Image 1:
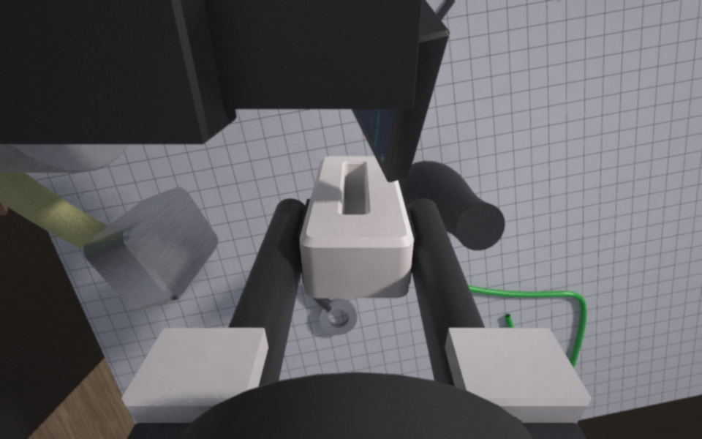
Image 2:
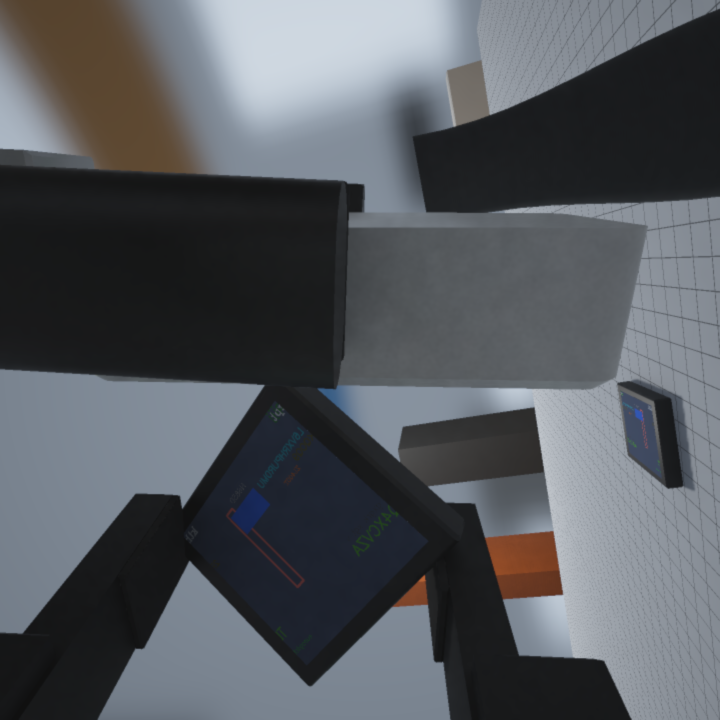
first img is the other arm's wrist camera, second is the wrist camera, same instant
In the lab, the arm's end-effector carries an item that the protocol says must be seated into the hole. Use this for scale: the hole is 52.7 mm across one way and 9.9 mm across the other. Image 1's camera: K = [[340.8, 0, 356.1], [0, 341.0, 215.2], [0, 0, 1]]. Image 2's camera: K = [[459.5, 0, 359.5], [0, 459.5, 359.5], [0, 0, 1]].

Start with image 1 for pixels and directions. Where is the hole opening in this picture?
(354, 183)

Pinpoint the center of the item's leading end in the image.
(371, 128)

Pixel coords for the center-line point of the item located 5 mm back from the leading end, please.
(372, 119)

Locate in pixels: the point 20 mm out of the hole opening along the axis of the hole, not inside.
(354, 136)

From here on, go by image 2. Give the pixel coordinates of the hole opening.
(370, 351)

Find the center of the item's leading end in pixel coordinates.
(369, 444)

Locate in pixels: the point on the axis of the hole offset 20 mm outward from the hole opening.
(369, 447)

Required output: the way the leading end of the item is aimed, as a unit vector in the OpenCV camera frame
[0.56, -0.76, -0.34]

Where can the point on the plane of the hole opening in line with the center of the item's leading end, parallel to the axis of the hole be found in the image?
(369, 340)

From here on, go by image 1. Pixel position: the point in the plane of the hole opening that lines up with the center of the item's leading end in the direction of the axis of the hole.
(370, 183)

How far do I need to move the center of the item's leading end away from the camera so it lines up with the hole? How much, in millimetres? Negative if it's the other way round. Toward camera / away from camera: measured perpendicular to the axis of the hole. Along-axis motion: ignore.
+0.2

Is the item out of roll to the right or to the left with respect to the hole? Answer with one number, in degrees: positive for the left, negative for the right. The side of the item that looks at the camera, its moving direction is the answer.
-21

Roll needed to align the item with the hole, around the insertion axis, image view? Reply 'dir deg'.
cw 21

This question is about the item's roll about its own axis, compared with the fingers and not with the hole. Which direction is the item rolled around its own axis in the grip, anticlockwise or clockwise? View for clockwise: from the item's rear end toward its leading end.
Anticlockwise

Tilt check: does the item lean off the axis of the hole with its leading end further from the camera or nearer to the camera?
Further

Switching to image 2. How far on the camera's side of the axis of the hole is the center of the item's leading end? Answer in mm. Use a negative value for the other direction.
-6.8

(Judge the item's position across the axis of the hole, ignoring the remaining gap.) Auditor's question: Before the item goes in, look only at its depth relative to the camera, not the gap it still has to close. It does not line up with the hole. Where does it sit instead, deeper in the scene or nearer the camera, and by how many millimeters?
Deeper in the scene, 6.8 mm
